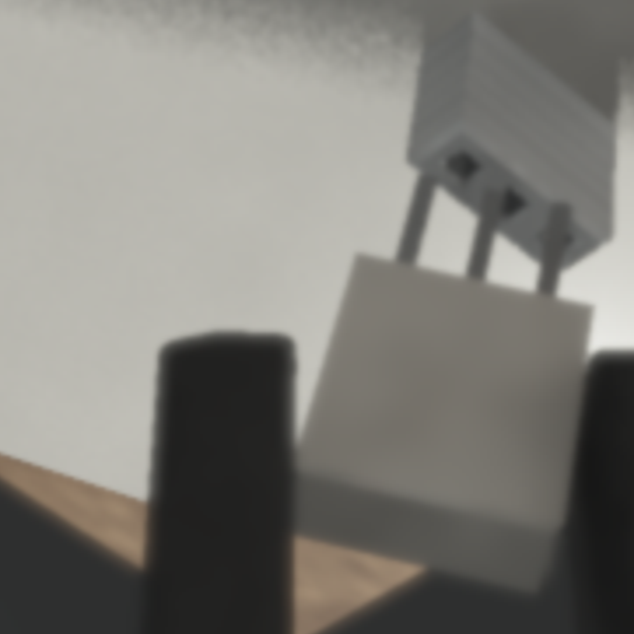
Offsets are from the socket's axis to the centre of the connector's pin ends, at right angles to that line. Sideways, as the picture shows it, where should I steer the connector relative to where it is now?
Further right
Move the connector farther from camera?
Yes
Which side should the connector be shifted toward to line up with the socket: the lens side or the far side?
the far side
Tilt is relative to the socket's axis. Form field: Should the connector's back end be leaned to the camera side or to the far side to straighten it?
The back end should be leaned 4° to the far side.
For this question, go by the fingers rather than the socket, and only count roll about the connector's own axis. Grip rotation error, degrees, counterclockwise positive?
-3°
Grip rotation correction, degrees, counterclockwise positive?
+3°
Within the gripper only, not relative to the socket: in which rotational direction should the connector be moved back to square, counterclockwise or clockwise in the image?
Counterclockwise
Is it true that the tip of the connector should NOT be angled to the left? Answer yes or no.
no
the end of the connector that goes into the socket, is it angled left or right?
right
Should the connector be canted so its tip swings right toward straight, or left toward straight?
Left
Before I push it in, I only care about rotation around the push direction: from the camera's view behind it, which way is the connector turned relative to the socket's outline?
Counterclockwise
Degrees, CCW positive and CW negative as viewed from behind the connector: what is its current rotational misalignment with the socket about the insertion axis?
36°
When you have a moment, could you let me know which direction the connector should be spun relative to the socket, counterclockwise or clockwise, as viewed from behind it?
Clockwise
